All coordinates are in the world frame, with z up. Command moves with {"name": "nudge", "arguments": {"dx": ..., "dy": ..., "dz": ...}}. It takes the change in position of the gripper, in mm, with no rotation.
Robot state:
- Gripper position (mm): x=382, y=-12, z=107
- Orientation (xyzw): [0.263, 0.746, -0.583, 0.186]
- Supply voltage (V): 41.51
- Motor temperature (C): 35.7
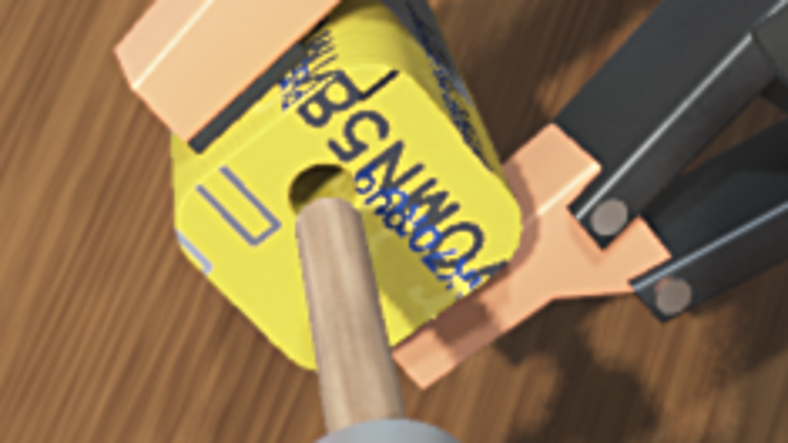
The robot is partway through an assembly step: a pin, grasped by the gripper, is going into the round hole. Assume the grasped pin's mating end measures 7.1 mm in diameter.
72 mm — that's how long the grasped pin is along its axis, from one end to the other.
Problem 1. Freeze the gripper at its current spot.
{"name": "nudge", "arguments": {"dx": 0, "dy": 0, "dz": 0}}

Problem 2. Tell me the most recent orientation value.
[0.263, 0.746, -0.583, 0.186]
